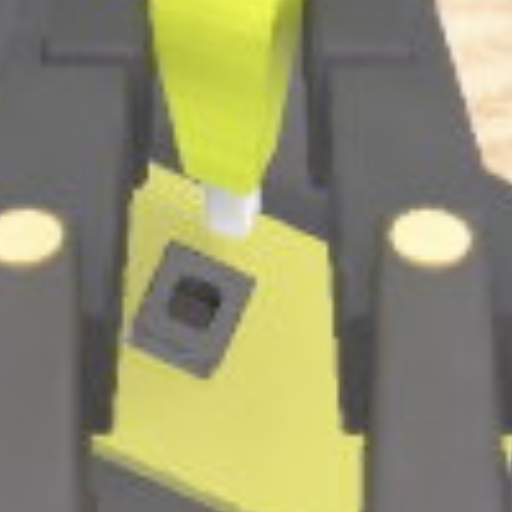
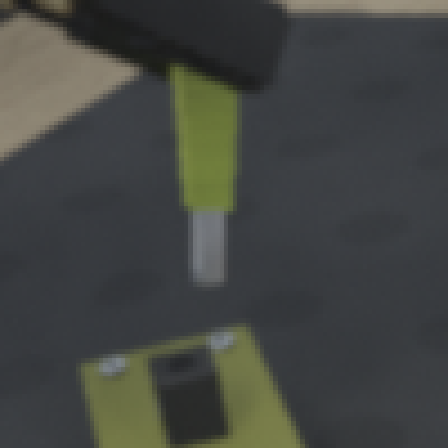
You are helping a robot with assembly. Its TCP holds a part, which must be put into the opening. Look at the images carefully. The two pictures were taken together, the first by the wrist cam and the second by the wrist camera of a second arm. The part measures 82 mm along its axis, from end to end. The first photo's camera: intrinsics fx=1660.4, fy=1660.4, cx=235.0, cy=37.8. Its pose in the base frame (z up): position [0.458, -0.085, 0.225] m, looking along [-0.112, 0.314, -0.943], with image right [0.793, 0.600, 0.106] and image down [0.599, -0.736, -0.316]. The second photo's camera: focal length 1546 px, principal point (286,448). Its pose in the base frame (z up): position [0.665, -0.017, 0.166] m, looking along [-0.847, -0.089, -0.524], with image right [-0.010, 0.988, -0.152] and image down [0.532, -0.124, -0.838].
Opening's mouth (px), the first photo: (194,302)
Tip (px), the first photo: (231,216)
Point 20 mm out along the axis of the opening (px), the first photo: (212,266)
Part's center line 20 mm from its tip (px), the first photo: (230,112)
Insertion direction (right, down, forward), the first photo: [-0.11, 0.32, 0.94]
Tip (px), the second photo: (209,280)
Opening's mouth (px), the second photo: (181,362)
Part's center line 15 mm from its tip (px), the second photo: (207,183)
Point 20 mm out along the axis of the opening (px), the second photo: (156,248)
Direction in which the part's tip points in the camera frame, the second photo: [0.00, 0.95, 0.32]
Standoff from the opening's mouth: 12.6 mm
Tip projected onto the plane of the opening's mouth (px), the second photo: (223,351)
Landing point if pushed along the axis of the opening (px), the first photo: (218,241)
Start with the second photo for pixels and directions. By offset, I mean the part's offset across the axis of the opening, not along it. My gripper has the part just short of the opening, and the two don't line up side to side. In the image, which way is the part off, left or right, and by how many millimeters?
Right, 6.9 mm
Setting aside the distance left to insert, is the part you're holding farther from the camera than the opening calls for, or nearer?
Farther
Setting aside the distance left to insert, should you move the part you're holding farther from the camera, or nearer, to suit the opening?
Nearer
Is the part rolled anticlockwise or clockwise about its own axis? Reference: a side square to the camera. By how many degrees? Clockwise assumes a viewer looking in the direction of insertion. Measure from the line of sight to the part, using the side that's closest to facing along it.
Hard to tell from this view: probably between 17° clockwise and 56° anticlockwise. A closer look or another angle would help.
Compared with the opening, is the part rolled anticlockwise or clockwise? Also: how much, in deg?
Hard to tell from this view: somewhere between 19° clockwise and 10° anticlockwise. A closer look or another angle would help.
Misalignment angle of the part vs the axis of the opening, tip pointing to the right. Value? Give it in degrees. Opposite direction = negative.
-10
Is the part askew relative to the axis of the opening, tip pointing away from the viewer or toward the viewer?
Toward
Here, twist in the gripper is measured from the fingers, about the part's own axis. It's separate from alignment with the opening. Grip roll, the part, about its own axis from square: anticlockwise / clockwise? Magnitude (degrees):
Hard to tell from this view: probably between 34° clockwise and 5° clockwise. A closer look or another angle would help.
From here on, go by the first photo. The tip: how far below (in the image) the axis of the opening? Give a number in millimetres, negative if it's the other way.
-6.5
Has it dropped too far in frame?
No
